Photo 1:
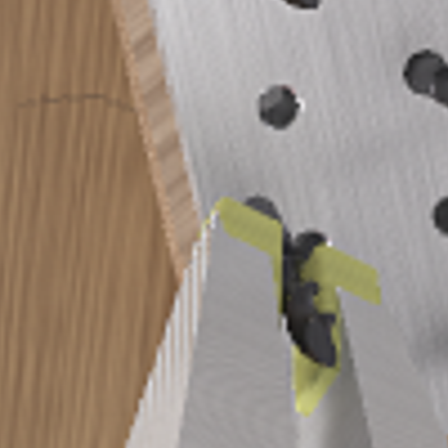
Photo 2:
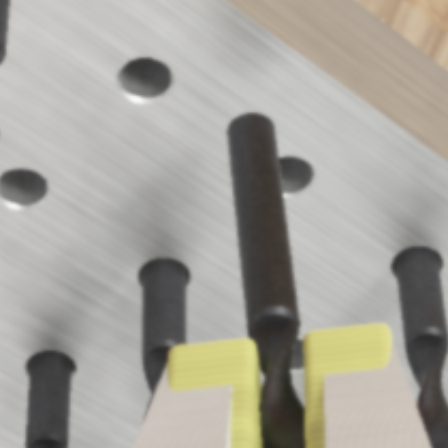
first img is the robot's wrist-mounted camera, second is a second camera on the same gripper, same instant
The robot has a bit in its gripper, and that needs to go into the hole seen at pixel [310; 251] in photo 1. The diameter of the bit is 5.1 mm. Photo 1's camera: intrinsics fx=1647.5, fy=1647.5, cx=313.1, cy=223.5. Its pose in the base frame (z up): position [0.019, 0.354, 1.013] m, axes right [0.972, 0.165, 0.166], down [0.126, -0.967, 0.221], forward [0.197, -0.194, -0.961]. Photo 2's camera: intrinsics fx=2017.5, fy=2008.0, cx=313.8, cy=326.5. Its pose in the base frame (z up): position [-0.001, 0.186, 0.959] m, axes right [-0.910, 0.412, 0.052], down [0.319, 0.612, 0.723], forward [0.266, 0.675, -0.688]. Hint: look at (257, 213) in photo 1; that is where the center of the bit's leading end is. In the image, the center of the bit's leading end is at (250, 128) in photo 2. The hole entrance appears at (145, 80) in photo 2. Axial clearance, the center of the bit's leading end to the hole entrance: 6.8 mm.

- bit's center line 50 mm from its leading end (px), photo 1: (303, 306)
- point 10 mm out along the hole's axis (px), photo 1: (322, 269)
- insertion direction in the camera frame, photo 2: [-0.05, -0.72, 0.69]
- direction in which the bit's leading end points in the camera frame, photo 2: [-0.10, -0.72, 0.69]
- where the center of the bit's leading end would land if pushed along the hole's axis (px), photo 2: (248, 86)
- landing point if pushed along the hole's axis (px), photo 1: (251, 203)
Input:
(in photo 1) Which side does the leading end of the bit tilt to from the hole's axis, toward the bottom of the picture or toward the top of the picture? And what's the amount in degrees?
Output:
down, 1°
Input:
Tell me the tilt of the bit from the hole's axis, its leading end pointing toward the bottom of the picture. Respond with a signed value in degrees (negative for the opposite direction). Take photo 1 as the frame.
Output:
1
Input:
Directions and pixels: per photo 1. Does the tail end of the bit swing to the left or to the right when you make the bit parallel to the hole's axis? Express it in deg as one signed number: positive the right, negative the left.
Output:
2
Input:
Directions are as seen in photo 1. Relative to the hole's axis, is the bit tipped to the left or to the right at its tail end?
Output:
left
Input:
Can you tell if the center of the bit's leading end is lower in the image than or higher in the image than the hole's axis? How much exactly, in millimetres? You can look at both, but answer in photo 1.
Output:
higher, 7.2 mm
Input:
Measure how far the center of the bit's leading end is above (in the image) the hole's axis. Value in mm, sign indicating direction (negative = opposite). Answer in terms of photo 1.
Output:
7.2
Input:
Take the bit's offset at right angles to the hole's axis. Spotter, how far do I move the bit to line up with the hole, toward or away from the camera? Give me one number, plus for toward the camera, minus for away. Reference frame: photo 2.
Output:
+1.0 mm
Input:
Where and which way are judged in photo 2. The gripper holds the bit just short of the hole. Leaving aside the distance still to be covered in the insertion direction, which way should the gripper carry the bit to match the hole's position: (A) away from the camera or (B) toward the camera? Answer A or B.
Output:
B
